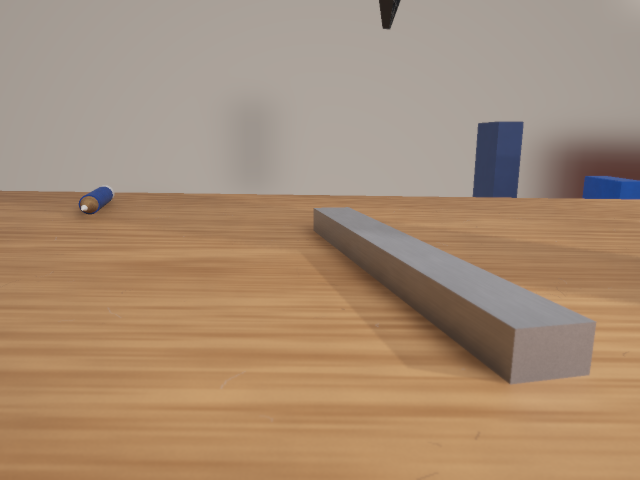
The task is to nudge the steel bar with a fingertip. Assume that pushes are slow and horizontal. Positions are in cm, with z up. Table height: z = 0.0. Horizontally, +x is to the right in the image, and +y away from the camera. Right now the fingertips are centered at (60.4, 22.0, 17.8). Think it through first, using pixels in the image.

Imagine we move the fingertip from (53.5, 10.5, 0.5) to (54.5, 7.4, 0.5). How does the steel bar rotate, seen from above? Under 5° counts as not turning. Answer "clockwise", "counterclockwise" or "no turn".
Center of mass: (393, 256)
Path: (312, 219) to (324, 225)
The line of the push goes through the center of mass.
That leaves almost no lever to turn it.
Answer: no turn
